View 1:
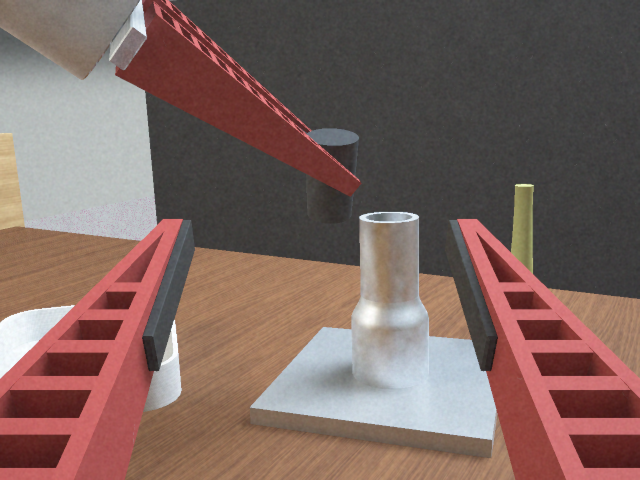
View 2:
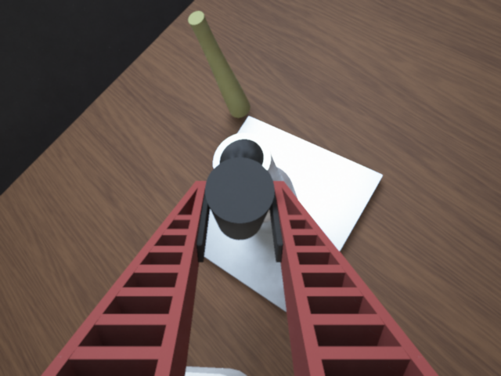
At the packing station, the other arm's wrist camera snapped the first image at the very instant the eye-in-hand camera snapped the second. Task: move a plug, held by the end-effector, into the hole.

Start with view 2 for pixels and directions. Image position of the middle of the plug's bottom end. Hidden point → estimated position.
(239, 217)

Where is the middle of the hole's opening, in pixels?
(241, 159)

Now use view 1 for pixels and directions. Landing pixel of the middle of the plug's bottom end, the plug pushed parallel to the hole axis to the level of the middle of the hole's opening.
(329, 222)

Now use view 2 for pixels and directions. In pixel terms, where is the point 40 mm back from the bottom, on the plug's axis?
(239, 190)

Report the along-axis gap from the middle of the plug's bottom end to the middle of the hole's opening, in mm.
4.3 mm

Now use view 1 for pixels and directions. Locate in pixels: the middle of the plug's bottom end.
(329, 214)

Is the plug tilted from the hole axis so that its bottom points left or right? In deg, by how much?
left, 4°

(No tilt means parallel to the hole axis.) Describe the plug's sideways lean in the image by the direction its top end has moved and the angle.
Right, 4°

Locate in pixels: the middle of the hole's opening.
(388, 217)

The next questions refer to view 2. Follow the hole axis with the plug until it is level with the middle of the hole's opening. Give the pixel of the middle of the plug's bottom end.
(242, 219)

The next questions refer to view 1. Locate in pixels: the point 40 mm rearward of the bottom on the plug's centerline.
(332, 140)

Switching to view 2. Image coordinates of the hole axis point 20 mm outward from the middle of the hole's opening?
(230, 142)

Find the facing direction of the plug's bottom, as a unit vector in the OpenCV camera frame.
[0.00, 0.32, 0.95]

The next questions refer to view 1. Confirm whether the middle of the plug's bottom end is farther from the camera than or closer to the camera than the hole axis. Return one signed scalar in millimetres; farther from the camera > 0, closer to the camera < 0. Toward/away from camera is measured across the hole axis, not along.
-10.5

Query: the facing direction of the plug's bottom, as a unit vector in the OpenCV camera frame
[-0.03, 0.89, 0.46]

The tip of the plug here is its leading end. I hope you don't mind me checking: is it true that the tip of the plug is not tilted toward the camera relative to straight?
Yes

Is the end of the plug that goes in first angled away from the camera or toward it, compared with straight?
away
